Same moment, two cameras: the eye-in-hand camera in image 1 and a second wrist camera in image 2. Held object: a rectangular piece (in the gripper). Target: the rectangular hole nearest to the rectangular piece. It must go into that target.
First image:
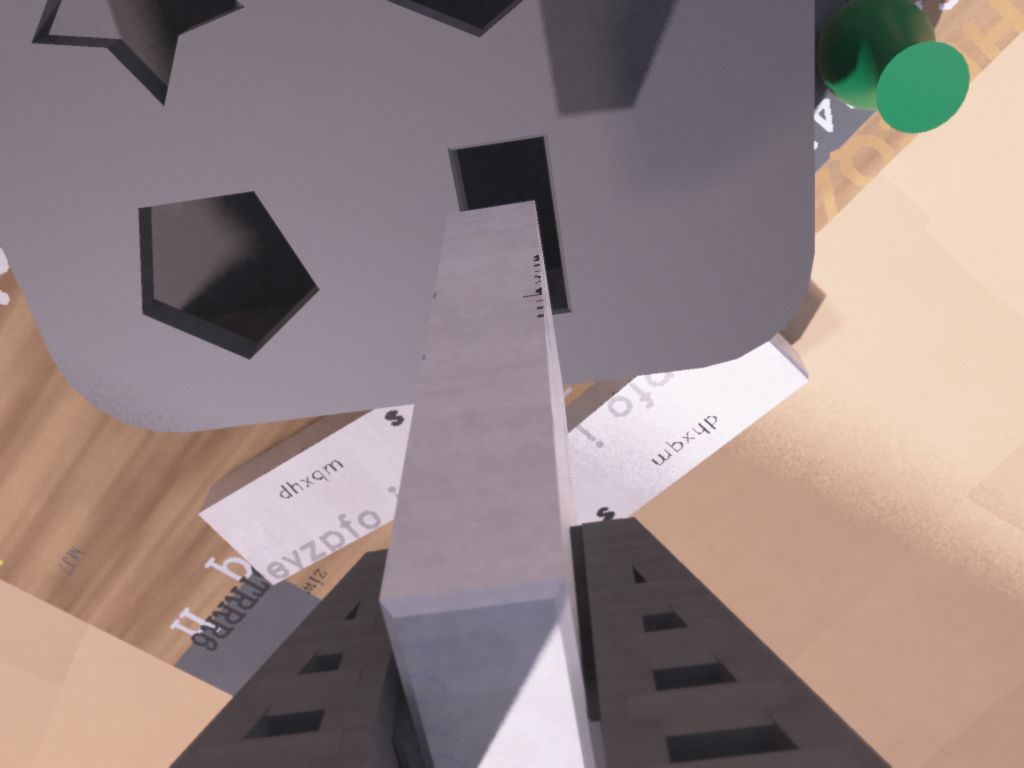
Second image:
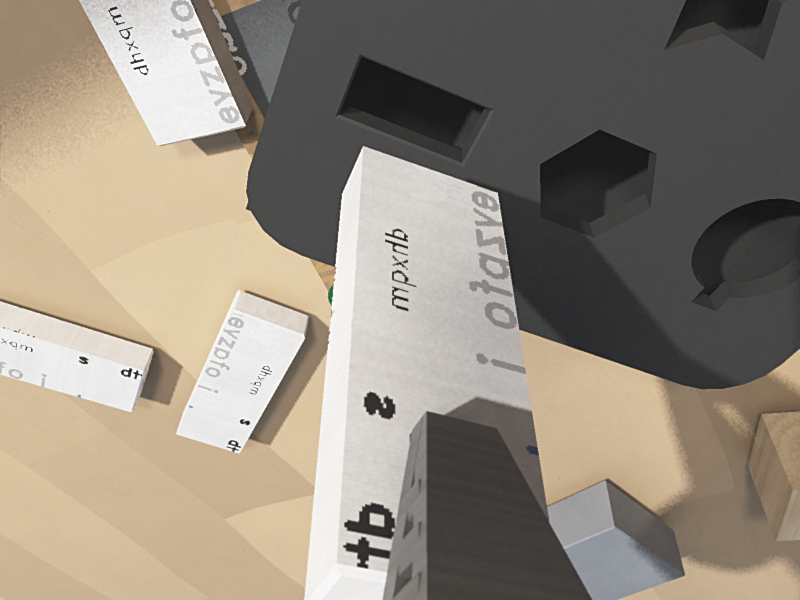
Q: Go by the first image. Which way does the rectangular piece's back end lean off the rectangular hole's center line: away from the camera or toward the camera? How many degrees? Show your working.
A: Tip at (507, 299)
50 mm back along its center line: (507, 507)
If it were straight, that would be at (495, 535)
The difference has a component of 28.1 px toward the camera
At about 8.46 px/mm, that's 28.1 / 8.46 = 3.3 mm
Its back end leans asin(3.3 / 50) = 4° that way, so its tip points away from the camera
=> toward, 4°
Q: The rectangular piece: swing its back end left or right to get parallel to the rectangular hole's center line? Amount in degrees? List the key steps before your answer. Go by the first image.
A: Tip at (507, 299)
50 mm back along its center line: (507, 507)
If it were straight, that would be at (495, 535)
The difference has a component of 10.6 px right
At about 10.78 px/mm, that's 10.6 / 10.78 = 1.0 mm
Its back end leans asin(1.0 / 50) = 1° that way, so its tip points left
=> left, 1°
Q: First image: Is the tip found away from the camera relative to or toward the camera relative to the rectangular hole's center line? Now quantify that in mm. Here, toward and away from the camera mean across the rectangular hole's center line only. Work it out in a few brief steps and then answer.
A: The first image: tip at (507, 299), rectangular hole at (512, 233)
The second image: tip at (419, 190), rectangular hole at (414, 113)
Let g be the gap along the axis, d the offset away from the first image's camera, and s the offset to the right in the first image
s ≈ -0.3 mm
In the first image it looks 9.0 mm out along the axis: 0.38 g + 0.92 d = 9.0
In the second image it looks 14.1 mm out along the axis: 0.46 g - 0.47 d + 0.75 s = 14.1
Solving: g = 28.9 mm, d = -2.2 mm
=> toward, 2.2 mm
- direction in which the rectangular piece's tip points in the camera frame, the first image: [0.00, -0.46, 0.89]
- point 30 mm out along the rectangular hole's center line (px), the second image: (409, 190)
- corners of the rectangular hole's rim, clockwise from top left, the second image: (361, 57), (491, 111), (462, 164), (338, 116)
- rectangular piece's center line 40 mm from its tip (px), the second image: (424, 350)
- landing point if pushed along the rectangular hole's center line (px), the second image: (422, 117)
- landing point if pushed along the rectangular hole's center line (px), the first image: (511, 221)
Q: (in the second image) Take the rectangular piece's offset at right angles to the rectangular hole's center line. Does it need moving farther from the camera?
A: No.
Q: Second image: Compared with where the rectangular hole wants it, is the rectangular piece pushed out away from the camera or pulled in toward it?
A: Pushed out
